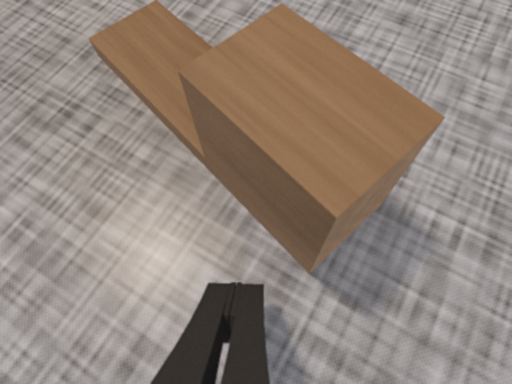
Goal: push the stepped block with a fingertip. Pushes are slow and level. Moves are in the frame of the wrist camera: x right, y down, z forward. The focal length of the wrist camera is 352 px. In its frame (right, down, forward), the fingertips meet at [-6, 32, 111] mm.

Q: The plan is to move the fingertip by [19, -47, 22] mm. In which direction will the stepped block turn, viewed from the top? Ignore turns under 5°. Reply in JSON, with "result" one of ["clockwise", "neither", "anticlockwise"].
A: {"result": "anticlockwise"}
